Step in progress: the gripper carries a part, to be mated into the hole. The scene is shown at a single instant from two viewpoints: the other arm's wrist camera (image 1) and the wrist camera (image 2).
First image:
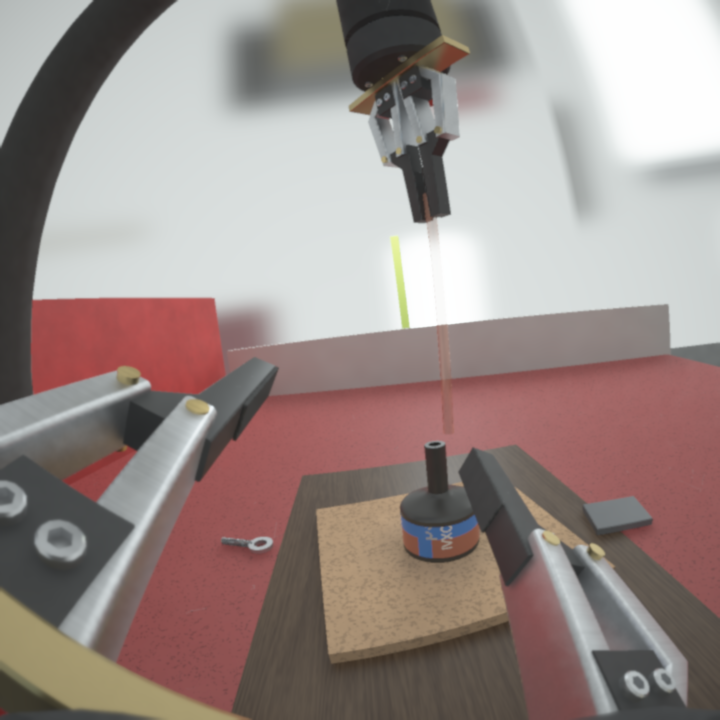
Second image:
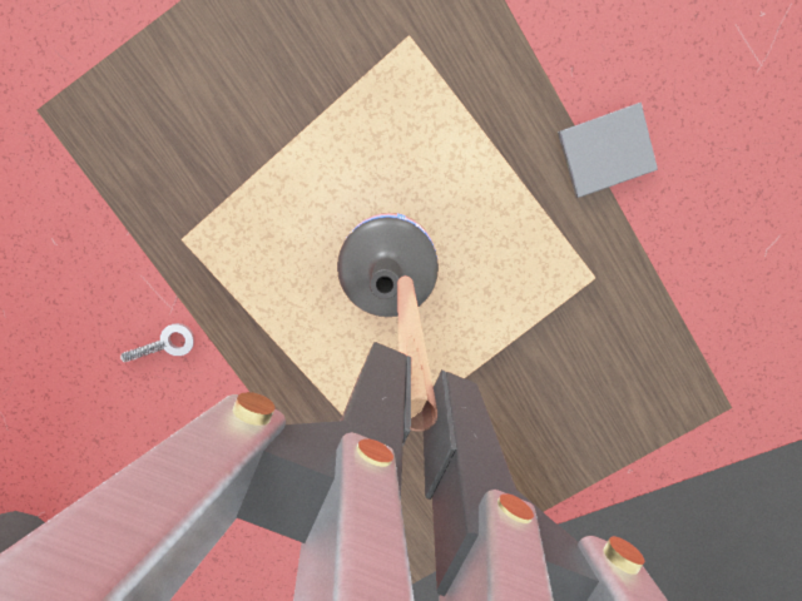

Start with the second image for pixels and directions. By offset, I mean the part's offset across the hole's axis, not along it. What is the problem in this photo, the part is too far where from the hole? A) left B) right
B
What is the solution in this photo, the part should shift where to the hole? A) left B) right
A
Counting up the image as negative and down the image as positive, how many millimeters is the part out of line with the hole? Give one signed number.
-2 mm
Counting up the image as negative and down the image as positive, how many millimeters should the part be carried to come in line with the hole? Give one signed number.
+2 mm
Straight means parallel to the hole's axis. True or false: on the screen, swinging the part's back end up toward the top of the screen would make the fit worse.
True
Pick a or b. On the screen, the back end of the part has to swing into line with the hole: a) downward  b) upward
a
